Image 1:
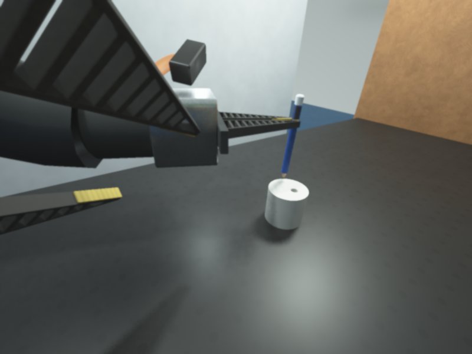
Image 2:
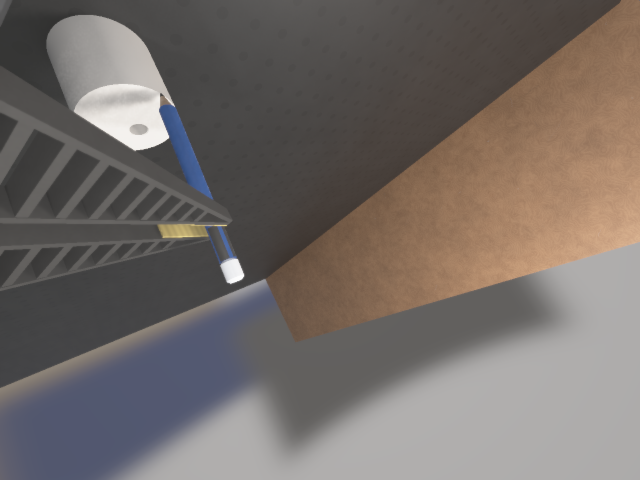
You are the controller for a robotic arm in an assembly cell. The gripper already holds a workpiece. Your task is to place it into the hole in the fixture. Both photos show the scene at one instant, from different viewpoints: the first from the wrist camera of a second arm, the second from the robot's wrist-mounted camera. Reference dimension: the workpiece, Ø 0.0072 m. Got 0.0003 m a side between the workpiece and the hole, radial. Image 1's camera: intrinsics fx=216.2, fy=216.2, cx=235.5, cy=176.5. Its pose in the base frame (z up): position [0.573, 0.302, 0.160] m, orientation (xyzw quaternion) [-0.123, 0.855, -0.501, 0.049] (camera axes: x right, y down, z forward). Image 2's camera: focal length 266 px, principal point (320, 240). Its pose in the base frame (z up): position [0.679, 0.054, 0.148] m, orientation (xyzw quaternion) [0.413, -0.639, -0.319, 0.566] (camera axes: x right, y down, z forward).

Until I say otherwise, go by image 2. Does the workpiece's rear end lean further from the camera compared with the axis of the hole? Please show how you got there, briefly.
Leading end at (161, 93)
50 mm back along its center line: (200, 191)
If it were straight, that would be at (204, 187)
The difference has a component of 2.8 px further from the camera
At about 1.17 px/mm, that's 2.8 / 1.17 = 2.4 mm
Its rear end leans asin(2.4 / 50) = 3° that way, so its leading end points nearer to the camera
So: yes
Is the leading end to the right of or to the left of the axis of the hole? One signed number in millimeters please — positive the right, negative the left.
15.5
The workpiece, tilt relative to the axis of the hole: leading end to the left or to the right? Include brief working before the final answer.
Leading end at (161, 93)
50 mm back along its center line: (200, 191)
If it were straight, that would be at (204, 187)
The difference has a component of 5.1 px to the left
At about 2.49 px/mm, that's 5.1 / 2.49 = 2.0 mm
Its rear end leans asin(2.0 / 50) = 2° that way, so its leading end points to the right
So: right
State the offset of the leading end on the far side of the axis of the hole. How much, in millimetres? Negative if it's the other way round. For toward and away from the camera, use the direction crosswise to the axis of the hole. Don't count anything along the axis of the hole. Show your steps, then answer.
Image 2: leading end at (161, 93), hole at (138, 130)
Image 1: leading end at (282, 178), hole at (294, 190)
Let g be the gap along the axis, d the offset away from image 2's camera, and s the offset to the right in image 2
s ≈ 15.5 mm
In image 2 it looks -12.9 mm out along the axis: 0.76 g + 0.65 d - 0.04 s = -12.9
In image 1 it looks -14.9 mm across the axis (right is positive): 0.97 d + 0.24 s = -14.9
Solving: g = 0.3 mm, d = -19.2 mm
So: -19.2
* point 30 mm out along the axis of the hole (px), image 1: (299, 164)
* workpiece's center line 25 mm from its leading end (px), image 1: (287, 159)
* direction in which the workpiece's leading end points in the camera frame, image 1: [-0.06, 0.84, 0.54]
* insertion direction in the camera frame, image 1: [-0.04, 0.87, 0.49]
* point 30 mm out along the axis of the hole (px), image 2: (161, 180)
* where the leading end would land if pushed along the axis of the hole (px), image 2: (160, 93)
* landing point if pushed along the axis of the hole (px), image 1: (282, 178)
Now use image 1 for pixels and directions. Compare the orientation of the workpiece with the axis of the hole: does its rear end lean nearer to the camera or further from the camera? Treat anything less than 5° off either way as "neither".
neither
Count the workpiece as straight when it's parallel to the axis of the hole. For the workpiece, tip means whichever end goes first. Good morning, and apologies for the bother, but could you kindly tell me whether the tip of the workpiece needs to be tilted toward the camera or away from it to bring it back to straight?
Toward
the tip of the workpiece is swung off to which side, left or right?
left
